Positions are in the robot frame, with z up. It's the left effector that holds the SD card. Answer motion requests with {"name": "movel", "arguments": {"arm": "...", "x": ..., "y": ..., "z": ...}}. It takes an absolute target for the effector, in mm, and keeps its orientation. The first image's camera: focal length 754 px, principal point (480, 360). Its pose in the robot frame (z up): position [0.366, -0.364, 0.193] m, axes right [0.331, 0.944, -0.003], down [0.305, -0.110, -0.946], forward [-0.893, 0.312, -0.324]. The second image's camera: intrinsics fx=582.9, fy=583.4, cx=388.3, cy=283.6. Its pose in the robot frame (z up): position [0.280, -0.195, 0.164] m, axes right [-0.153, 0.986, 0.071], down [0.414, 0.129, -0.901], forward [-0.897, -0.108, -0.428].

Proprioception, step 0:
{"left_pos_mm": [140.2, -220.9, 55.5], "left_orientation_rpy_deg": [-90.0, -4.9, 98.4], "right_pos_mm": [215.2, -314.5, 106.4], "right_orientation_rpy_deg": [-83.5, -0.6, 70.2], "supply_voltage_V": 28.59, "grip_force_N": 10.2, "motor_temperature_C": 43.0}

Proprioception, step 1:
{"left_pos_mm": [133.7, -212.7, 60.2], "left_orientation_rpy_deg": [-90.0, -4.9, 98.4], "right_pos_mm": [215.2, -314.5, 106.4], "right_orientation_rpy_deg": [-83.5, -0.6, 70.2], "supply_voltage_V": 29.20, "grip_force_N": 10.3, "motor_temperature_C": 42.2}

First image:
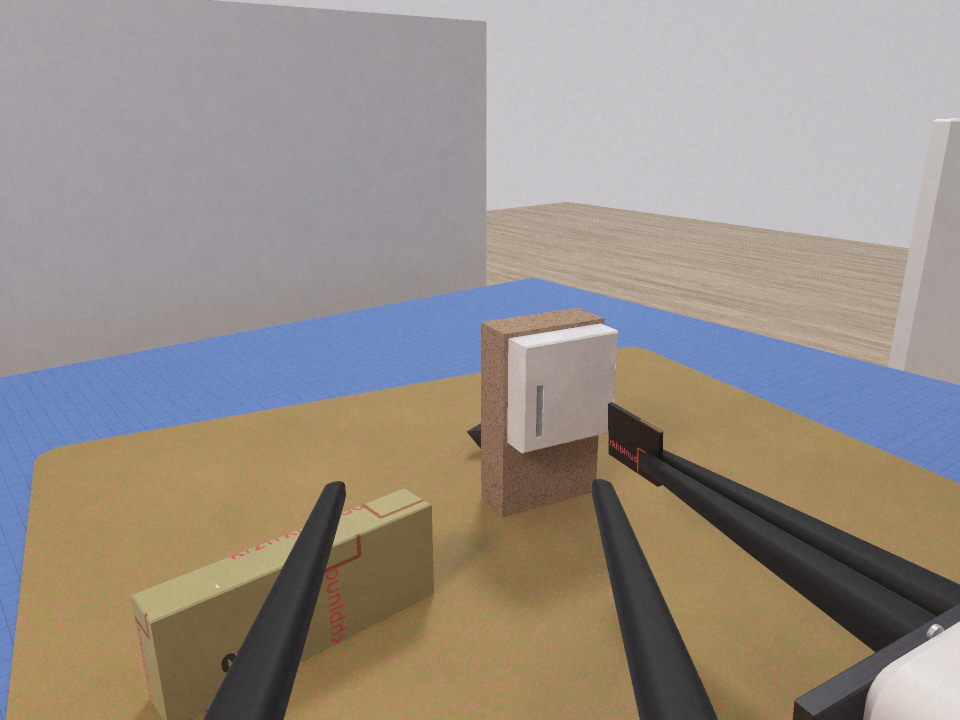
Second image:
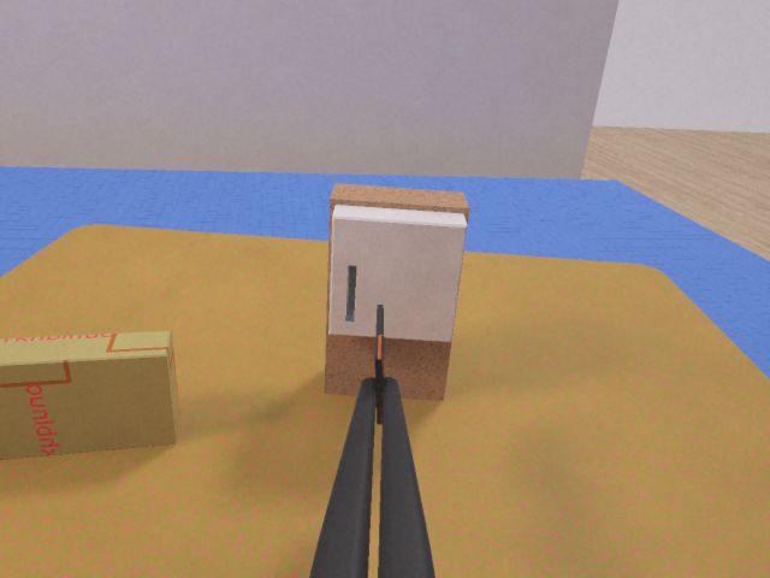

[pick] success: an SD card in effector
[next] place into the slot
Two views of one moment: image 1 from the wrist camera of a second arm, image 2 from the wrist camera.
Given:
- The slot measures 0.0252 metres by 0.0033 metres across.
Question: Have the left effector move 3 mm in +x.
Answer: {"name": "movel", "arguments": {"arm": "left", "x": 136.7, "y": -212.7, "z": 60.2}}
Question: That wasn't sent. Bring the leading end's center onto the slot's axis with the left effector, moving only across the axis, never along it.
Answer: {"name": "movel", "arguments": {"arm": "left", "x": 135.5, "y": -224.9, "z": 56.9}}
